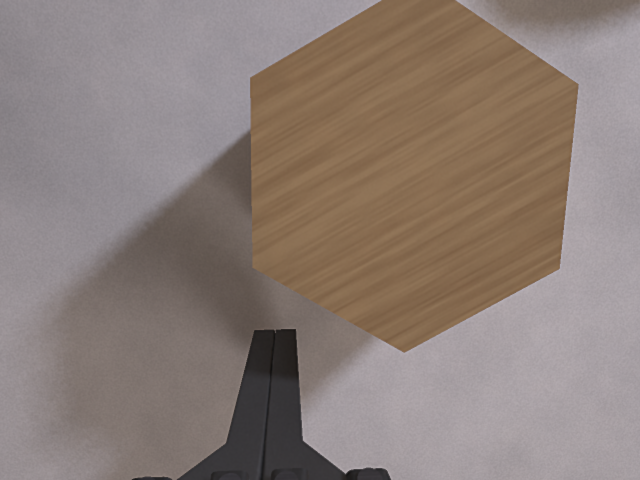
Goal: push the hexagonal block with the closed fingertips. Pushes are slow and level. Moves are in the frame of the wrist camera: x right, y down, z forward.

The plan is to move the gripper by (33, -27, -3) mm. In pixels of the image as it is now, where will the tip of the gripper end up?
(390, 263)

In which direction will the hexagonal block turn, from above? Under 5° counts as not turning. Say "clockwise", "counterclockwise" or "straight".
counterclockwise

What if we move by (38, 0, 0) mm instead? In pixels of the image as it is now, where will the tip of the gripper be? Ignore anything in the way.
(404, 355)

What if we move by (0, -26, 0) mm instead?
(277, 266)

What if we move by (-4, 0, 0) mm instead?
(263, 354)

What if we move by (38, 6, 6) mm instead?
(401, 370)

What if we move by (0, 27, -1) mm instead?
(276, 448)
